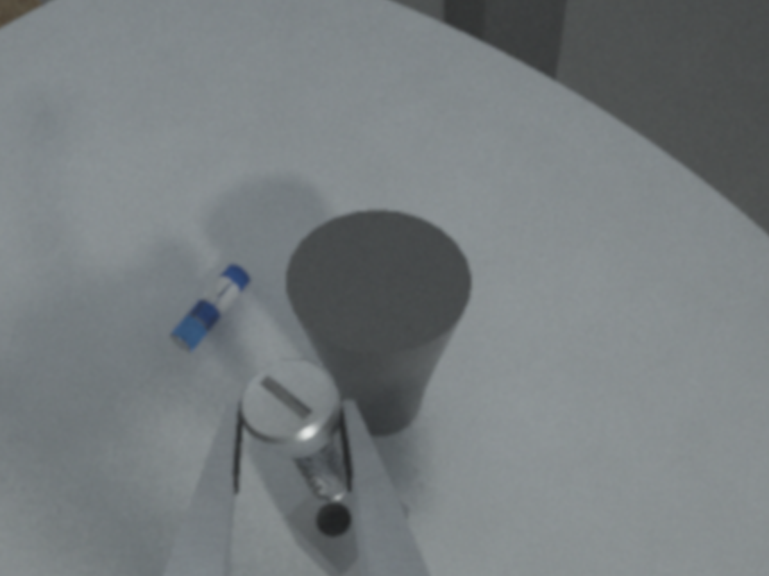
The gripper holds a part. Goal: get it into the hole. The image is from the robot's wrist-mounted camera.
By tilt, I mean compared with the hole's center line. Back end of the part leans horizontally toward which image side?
Left
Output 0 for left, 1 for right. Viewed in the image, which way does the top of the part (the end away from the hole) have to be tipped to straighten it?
1
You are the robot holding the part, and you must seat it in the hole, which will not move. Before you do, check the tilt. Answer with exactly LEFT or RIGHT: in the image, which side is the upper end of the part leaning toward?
LEFT
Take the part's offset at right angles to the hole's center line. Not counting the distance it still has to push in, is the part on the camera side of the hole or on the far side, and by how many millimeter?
On the far side, 2.6 mm.
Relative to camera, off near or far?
Far
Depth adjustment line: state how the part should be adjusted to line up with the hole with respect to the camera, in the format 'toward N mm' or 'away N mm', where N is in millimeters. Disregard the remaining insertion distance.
toward 2.6 mm
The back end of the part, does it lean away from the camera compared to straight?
Yes
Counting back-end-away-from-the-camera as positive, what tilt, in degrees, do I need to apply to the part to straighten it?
-5 degrees
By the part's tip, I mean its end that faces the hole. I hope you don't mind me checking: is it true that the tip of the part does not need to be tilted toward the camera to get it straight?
Yes
